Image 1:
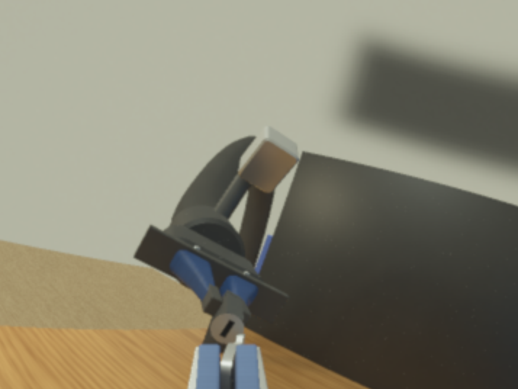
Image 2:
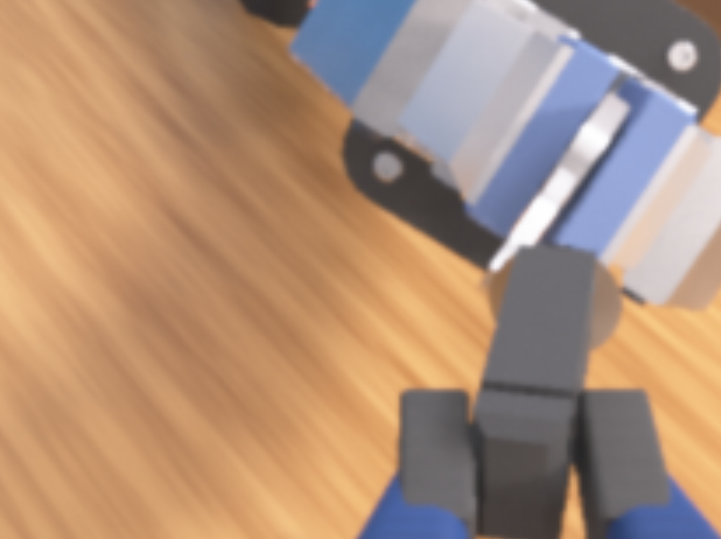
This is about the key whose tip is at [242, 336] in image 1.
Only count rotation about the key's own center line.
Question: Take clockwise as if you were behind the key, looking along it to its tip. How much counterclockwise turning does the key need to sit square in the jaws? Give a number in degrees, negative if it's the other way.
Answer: 2
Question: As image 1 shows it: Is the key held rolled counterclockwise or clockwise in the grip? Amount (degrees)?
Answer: 2 deg clockwise
